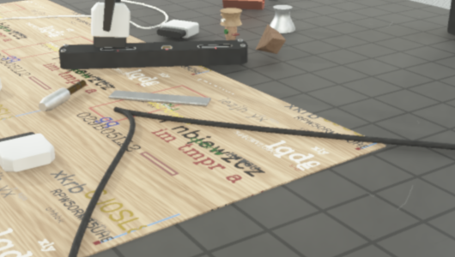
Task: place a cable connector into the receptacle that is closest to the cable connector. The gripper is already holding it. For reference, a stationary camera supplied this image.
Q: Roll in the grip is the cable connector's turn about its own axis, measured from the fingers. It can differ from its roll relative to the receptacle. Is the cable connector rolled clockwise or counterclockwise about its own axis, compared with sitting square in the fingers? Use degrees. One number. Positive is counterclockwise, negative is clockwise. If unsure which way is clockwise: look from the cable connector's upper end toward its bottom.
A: +24
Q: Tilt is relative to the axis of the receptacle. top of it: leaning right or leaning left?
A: right
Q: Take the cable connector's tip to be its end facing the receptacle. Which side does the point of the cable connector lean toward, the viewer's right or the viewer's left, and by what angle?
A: The viewer's left, 6°
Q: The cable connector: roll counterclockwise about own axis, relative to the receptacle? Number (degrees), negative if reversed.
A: +10
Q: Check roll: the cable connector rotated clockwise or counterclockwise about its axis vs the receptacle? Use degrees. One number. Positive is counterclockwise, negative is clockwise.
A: +10
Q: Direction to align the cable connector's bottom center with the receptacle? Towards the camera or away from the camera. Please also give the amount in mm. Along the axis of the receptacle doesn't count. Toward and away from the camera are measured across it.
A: Unclear from this view: somewhere between 13.0 mm towards and 1.0 mm away. I'd look again from closer, or from another side.
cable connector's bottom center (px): (109, 46)
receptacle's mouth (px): (118, 48)
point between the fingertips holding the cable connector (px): (109, 28)
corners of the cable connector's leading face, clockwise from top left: (92, 44), (125, 45), (126, 47), (93, 47)
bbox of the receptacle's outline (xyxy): [101, 47, 135, 50]
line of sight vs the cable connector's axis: 74°
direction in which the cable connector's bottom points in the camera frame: [-0.09, 0.90, 0.43]
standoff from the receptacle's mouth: 2.2 mm
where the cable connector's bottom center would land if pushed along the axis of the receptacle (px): (109, 48)
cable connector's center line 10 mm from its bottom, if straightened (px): (108, 35)
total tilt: 6°
